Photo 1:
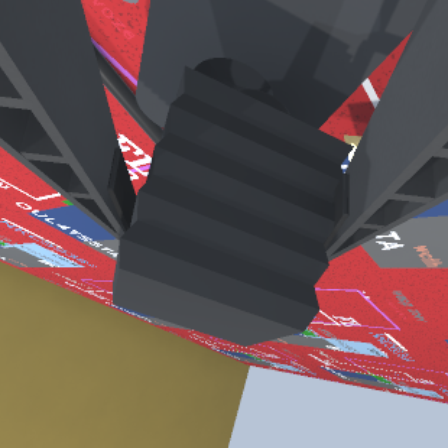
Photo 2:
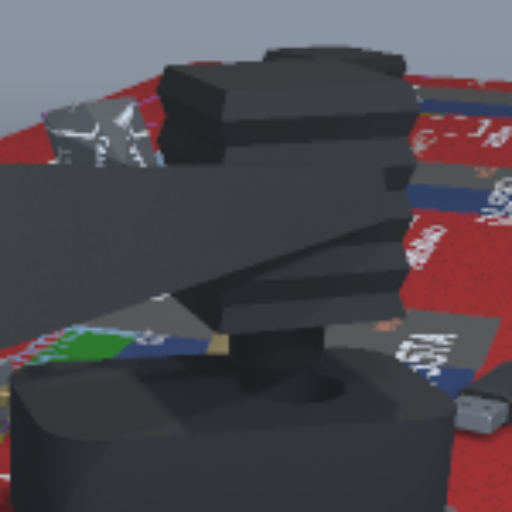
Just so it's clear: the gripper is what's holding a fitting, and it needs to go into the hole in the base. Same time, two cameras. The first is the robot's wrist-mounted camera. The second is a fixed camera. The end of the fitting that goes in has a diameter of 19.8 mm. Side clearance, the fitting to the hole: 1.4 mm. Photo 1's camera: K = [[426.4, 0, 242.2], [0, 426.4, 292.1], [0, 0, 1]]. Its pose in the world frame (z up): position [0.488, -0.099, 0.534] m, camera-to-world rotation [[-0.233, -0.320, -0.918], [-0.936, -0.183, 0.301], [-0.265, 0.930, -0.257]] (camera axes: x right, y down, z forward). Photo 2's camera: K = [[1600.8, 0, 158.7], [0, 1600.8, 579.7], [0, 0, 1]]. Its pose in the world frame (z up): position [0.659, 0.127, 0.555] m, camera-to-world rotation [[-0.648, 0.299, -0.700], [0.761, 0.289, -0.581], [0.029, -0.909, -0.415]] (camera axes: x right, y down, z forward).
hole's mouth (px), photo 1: (232, 92)
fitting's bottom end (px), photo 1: (256, 116)
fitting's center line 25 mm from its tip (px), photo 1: (231, 197)
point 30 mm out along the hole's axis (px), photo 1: (199, 191)
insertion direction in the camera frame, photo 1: [0.26, -0.93, 0.26]
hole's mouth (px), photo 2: (290, 386)
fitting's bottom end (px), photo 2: (275, 357)
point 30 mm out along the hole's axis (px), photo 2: (300, 238)
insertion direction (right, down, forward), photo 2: [-0.03, 0.91, 0.42]
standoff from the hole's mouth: 3.8 mm
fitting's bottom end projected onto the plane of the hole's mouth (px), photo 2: (274, 375)
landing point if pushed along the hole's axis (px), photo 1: (259, 104)
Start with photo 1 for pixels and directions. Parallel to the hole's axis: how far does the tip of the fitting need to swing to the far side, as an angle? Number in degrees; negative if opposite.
-2
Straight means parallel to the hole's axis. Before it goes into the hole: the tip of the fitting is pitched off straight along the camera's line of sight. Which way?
Away from the lens
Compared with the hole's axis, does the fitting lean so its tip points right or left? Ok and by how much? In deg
0 deg
